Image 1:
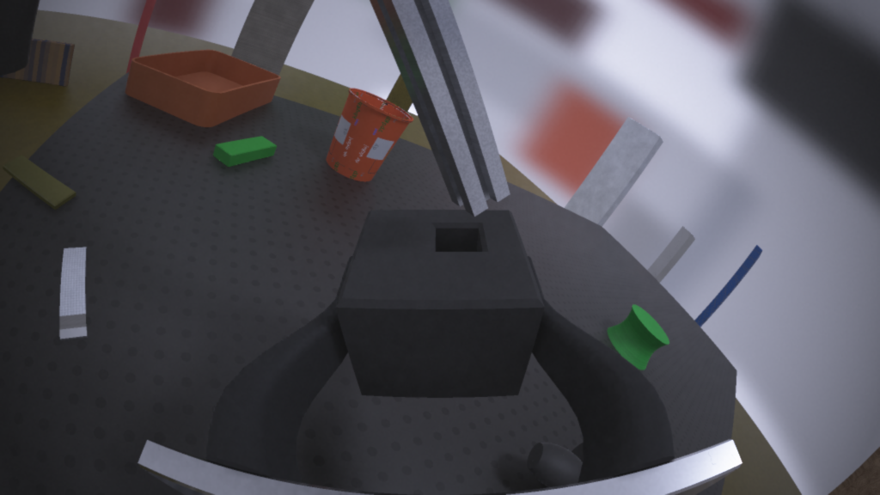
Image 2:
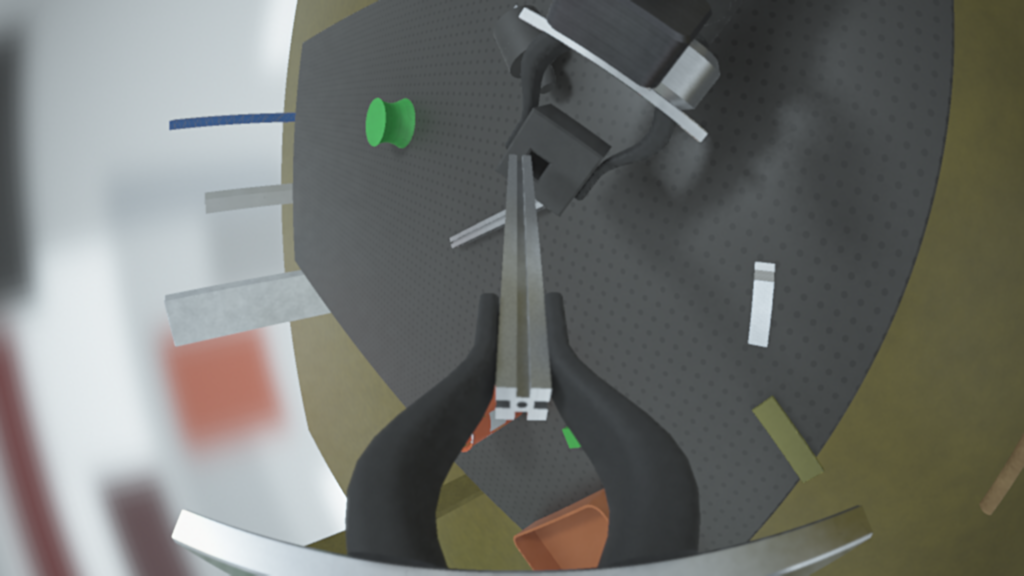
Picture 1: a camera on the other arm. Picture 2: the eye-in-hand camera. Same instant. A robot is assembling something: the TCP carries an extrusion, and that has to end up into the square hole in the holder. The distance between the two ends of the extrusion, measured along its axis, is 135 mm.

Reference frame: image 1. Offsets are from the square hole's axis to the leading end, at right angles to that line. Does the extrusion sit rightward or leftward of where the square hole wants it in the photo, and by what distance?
Rightward, 4.8 mm
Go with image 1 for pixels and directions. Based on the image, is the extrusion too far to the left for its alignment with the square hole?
No
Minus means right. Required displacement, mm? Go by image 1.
4.8 mm
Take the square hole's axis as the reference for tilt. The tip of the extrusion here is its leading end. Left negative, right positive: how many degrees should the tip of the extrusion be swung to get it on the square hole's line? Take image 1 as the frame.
-18.7°
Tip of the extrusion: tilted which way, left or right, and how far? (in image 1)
18.7° to the right
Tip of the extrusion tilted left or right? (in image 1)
Right
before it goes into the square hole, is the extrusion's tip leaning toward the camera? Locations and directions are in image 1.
no
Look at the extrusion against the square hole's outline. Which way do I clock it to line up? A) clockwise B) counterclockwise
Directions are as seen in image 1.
A
